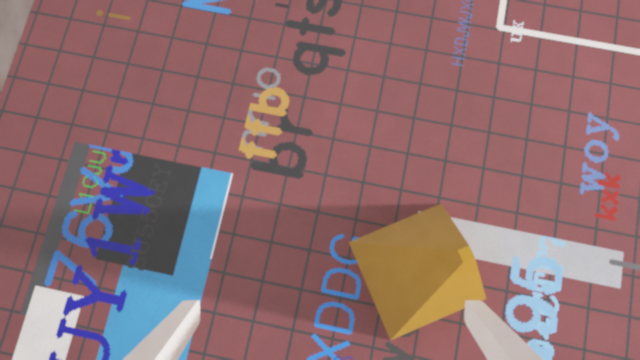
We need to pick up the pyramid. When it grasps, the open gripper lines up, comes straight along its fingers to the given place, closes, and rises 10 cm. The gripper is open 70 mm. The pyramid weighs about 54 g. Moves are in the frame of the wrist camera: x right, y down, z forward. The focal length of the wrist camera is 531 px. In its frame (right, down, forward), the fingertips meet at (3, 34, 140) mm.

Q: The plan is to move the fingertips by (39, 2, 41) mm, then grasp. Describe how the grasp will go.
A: It's held firmly, and lifts cleanly.
